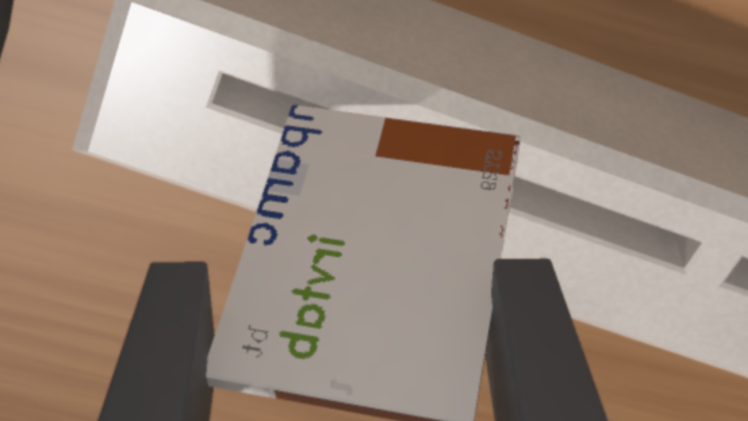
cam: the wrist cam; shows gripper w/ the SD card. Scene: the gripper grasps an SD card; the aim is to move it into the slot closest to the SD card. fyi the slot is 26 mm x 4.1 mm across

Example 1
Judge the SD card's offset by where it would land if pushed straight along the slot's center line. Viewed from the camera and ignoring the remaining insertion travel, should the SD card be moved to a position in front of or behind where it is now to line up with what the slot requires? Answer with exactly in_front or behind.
behind
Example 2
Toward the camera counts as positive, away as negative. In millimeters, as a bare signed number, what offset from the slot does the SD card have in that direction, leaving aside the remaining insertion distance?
3.8
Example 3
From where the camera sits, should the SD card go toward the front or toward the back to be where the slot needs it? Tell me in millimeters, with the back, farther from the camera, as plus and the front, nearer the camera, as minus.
+3.8 mm
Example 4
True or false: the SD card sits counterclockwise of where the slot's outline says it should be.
True.
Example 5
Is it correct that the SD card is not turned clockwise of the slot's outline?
Yes
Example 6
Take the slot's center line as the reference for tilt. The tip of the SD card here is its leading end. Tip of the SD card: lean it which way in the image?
Left
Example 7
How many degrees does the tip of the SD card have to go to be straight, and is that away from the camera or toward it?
20°, away from the camera
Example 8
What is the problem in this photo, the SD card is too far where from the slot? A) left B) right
B
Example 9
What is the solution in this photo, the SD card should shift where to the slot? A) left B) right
A
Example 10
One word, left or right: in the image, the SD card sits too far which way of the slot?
right
